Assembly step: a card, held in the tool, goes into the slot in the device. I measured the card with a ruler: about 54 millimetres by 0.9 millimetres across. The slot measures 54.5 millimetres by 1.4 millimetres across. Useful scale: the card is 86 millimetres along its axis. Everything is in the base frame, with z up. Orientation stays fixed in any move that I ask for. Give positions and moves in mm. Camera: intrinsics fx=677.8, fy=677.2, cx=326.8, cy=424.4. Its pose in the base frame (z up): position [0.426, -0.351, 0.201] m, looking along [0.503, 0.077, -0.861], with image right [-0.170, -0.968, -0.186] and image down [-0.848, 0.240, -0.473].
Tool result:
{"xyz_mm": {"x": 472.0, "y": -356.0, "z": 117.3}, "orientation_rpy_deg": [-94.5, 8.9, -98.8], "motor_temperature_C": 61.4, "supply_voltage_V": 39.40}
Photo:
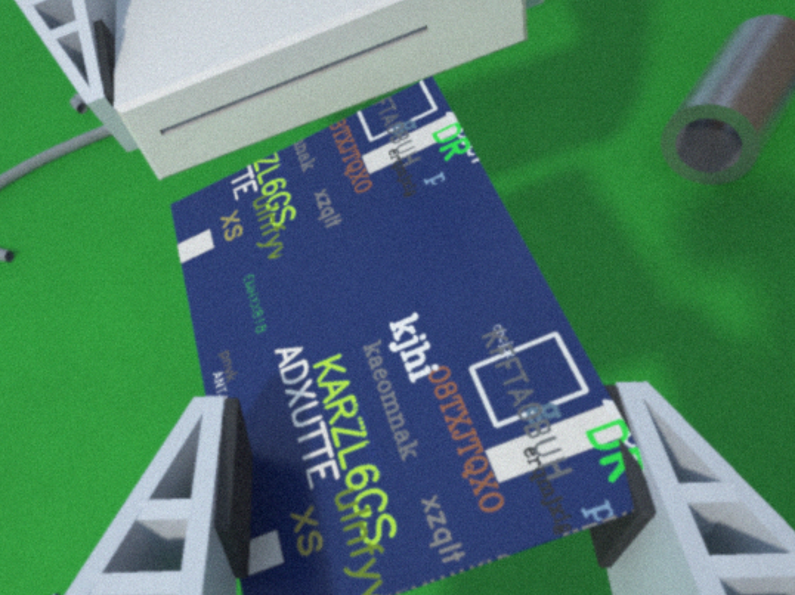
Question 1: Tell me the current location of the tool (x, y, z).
{"x": 472.0, "y": -356.0, "z": 117.3}
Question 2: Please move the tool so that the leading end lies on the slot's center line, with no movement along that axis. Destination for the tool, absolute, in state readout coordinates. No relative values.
{"x": 472.2, "y": -357.5, "z": 121.8}
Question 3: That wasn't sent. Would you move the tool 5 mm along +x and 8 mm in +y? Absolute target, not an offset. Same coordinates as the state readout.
{"x": 477.0, "y": -348.0, "z": 117.3}
